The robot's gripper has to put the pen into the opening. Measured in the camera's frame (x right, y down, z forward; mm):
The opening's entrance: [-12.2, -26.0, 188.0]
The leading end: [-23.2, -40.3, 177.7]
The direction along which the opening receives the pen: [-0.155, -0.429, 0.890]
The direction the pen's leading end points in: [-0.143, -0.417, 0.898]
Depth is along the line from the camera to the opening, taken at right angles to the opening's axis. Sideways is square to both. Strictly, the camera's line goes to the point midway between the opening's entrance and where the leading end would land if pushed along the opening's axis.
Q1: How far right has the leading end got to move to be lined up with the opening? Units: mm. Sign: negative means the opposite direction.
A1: 7.6
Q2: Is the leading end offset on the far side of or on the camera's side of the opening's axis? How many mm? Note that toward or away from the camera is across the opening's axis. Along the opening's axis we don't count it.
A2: Camera's side, 19.3 mm
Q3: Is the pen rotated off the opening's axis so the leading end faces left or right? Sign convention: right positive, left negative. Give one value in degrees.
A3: 0
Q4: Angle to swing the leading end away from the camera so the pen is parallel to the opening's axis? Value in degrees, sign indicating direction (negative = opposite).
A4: -1
